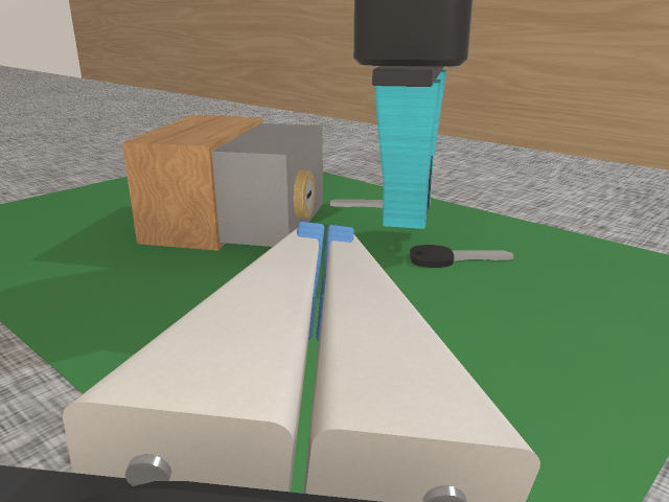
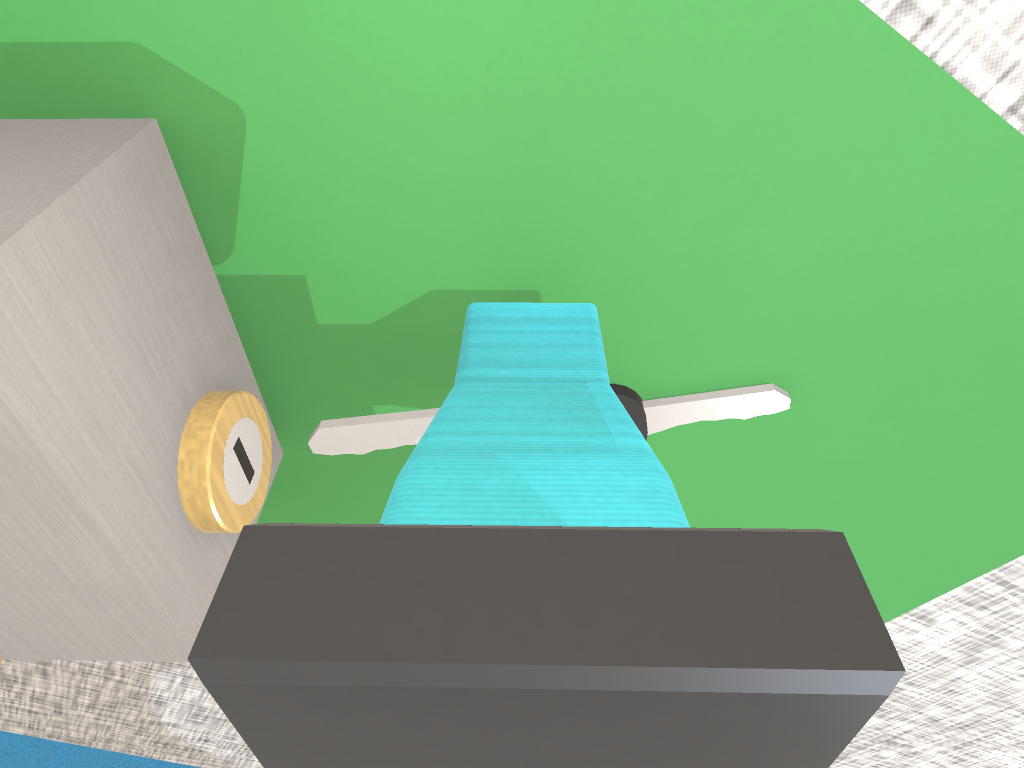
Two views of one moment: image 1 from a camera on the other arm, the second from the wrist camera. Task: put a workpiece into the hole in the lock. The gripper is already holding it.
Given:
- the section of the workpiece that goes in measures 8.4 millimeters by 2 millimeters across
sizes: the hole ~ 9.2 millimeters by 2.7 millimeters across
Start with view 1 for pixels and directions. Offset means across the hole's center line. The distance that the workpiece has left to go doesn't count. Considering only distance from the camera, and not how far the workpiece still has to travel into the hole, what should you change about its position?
Move it closer to the camera
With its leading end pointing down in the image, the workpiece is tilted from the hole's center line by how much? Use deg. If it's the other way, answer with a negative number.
2
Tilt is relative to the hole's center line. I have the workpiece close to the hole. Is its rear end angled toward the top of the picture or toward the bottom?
Top
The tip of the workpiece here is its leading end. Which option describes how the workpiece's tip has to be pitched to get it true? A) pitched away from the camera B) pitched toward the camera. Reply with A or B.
A
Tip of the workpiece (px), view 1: (330, 203)
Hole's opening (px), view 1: (309, 194)
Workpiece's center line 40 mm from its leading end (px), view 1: (413, 204)
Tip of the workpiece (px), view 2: (312, 444)
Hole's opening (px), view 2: (244, 460)
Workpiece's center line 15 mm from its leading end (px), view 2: (397, 435)
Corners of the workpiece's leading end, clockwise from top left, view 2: (310, 434), (316, 445), (313, 453), (307, 443)
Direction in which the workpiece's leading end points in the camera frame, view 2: [-0.99, 0.11, 0.12]
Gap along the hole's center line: 10.4 mm
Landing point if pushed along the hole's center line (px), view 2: (251, 443)
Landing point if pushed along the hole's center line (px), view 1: (309, 201)
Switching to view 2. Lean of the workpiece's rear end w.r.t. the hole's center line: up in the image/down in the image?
Up
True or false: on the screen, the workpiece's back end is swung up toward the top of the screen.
True
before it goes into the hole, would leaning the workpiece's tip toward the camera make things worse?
no
